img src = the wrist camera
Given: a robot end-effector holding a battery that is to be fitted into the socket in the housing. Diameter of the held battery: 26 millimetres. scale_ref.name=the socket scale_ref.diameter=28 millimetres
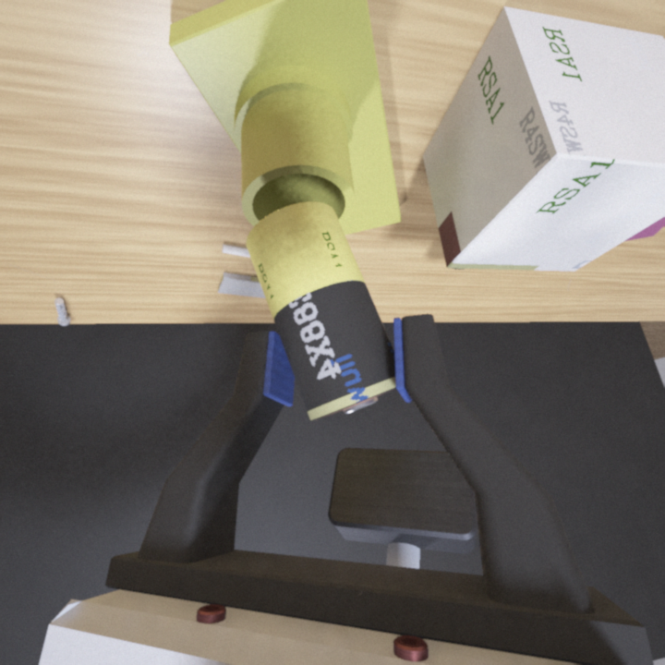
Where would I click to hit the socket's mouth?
[299, 208]
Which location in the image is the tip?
[291, 231]
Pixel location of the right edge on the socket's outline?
[345, 205]
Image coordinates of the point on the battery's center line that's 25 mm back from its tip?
[323, 312]
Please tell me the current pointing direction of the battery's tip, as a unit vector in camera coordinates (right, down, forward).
[-0.36, -0.91, 0.18]
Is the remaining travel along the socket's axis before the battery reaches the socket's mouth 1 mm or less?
No
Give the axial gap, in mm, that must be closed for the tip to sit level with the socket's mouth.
12 mm
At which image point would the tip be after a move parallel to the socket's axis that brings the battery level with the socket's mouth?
[289, 194]
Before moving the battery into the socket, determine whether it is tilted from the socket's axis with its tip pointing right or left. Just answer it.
Left
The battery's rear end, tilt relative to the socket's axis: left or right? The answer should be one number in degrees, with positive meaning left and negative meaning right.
-17
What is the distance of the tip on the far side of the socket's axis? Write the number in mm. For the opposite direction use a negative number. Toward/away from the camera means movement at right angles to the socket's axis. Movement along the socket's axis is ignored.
-6
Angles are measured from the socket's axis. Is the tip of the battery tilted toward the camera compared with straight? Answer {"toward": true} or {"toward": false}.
{"toward": true}
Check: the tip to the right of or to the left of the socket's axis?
Left
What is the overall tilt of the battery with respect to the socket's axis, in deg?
18
